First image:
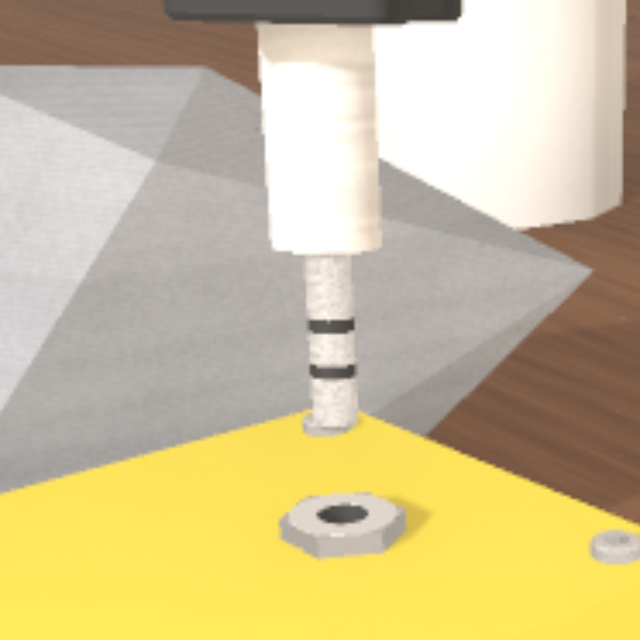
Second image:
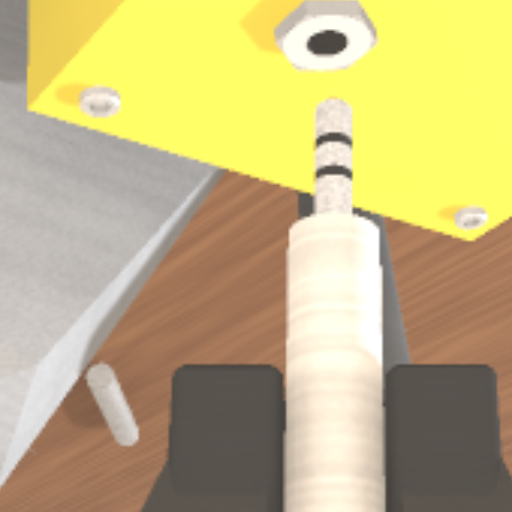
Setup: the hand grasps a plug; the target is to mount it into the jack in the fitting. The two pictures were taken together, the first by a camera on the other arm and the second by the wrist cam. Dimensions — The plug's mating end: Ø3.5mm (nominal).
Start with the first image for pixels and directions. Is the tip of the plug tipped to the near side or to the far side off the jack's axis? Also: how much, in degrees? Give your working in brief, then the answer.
If it were straight, the plug would be seen about 70° from end-on
It's seen about 76° from end-on
Its back end leans 76 - 70 = 6° to the far side, so its tip points to the near side
So: near side, 6°
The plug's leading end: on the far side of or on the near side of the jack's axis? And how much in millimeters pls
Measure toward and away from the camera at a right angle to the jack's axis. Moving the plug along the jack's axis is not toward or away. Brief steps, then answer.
The first image: tip at [336, 428], jack at [342, 514]
The second image: tip at [333, 105], jack at [327, 43]
Let g be the gap along the axis, d the offset away from the first image's camera, and s the offset to the right in the first image
s ≈ 0.0 mm
In the first image it looks 6.8 mm out along the axis: 0.92 g + 0.38 d = 6.8
In the second image it looks -0.2 mm across the axis (right is positive): -0.98 d - 0.21 s = -0.2
Solving: g = 7.3 mm, d = 0.2 mm
So: far side, 0.2 mm
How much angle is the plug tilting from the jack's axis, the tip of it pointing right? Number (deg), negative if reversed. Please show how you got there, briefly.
Tip at [336, 428]
20 mm back along its center line: [322, 162]
If it were straight, that would be at [317, 166]
The difference has a component of 5.1 px right
At about 13.74 px/mm, that's 5.1 / 13.74 = 0.4 mm
Its back end leans asin(0.4 / 20) = 1° that way, so its tip points left
So: -1
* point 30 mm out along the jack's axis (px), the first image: [315, 128]
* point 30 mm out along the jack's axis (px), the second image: [363, 319]
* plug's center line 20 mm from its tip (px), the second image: [334, 294]
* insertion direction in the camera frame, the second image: [-0.11, -0.88, 0.46]
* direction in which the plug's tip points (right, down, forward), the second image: [0.00, -0.89, 0.46]
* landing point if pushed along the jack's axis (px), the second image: [325, 43]
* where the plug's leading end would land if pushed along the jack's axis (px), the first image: [342, 513]
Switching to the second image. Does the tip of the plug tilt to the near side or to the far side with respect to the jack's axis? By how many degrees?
0°
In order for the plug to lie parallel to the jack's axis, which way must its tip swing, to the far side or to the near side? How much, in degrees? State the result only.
0°
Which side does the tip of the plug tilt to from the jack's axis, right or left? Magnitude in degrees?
right, 6°
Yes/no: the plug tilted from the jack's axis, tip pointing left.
no
